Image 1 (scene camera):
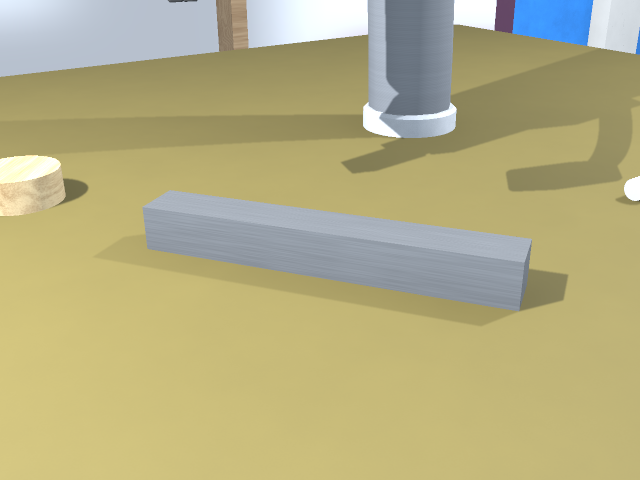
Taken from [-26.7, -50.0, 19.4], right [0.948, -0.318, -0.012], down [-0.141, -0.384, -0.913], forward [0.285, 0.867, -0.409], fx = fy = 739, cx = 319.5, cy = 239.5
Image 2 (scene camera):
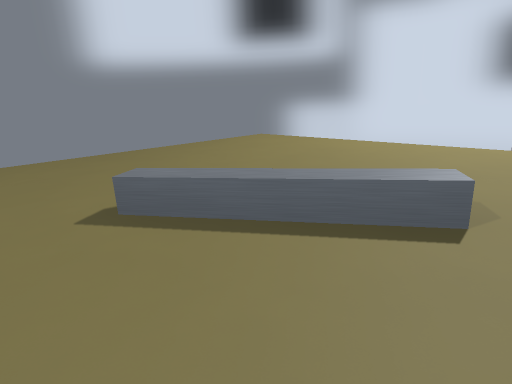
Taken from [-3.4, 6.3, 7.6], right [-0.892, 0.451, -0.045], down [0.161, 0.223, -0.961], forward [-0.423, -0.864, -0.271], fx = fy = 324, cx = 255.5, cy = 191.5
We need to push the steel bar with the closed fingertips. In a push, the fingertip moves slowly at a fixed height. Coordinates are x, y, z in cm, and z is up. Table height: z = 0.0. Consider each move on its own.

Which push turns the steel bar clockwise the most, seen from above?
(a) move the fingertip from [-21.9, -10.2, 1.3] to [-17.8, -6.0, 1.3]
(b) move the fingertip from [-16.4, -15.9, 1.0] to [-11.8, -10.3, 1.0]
(a)

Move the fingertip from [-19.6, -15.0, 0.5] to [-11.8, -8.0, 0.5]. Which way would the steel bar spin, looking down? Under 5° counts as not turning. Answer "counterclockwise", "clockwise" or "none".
clockwise

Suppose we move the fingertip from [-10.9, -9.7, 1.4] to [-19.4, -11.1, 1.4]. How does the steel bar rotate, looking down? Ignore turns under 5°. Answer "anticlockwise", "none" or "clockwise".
anticlockwise

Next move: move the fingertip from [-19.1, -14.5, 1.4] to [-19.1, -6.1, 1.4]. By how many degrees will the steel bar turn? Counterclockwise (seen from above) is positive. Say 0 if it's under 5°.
-18

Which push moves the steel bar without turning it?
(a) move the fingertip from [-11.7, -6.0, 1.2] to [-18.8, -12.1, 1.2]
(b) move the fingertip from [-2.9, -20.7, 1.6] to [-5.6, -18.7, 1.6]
(b)

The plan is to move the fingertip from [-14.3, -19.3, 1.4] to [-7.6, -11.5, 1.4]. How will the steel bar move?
It slides, and turns counterclockwise by about 35° (seen from above).

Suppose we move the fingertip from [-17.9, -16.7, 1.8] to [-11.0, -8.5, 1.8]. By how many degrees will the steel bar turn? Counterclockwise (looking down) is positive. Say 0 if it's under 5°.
-33
